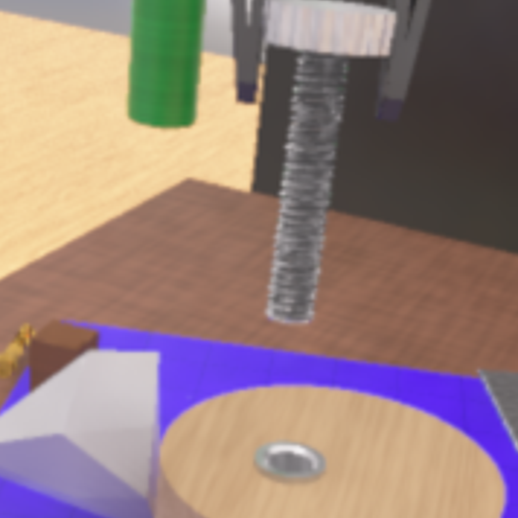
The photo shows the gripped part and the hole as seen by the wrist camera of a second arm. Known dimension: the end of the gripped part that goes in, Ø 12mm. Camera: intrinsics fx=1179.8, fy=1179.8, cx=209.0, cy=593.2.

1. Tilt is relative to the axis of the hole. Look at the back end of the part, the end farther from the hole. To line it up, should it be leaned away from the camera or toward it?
Toward it

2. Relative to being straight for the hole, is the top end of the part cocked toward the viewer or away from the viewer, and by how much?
Away from the viewer, 5.2°

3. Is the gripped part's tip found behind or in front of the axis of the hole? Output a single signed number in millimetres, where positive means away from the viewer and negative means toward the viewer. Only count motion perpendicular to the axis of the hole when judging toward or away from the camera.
0

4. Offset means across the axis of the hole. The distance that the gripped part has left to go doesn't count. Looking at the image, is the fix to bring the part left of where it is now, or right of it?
The fix is to bring it right.

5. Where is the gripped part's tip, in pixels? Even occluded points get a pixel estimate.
(289, 317)

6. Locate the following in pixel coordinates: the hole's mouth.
(290, 459)

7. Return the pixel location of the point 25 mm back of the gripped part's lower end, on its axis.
(303, 214)

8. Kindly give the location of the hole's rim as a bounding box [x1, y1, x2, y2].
[267, 447, 313, 471]

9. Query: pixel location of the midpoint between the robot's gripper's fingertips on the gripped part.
(318, 101)

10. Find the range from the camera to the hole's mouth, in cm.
31.7 cm

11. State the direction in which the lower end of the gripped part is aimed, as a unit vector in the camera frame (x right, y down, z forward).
[-0.09, 0.85, 0.51]

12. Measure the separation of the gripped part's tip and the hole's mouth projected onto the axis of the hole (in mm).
39

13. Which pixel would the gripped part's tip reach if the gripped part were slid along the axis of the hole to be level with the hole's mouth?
(270, 455)
